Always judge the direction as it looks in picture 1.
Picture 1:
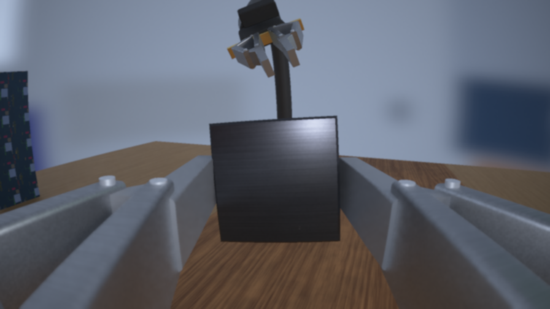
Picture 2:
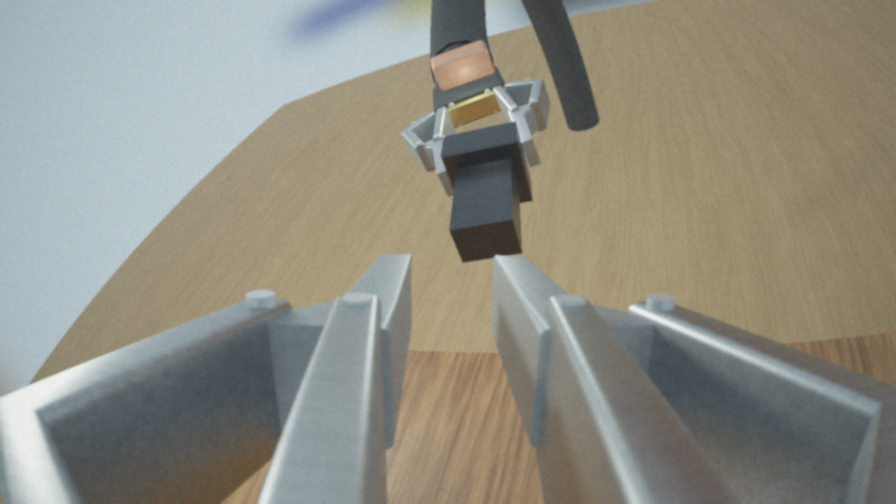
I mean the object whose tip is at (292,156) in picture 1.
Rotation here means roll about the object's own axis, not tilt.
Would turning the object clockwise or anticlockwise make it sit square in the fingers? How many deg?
4° clockwise
